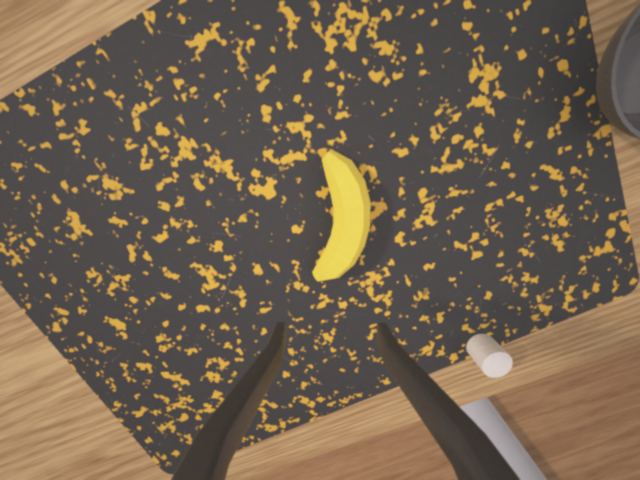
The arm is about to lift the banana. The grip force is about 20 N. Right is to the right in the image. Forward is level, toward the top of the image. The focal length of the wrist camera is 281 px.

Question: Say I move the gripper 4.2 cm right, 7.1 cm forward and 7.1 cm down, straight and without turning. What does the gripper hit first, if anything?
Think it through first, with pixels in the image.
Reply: Path of the gripper's tip: [331, 332] to [382, 197]
Height above the table: 10.8 cm to 3.6 cm
Nothing is in the way.
Answer: Nothing

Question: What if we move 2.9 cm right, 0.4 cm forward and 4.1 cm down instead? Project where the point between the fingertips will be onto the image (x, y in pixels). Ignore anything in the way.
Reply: [368, 294]

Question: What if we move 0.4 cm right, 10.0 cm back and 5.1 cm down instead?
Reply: [331, 399]

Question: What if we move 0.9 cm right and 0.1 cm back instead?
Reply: [346, 333]

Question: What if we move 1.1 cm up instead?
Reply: [332, 343]
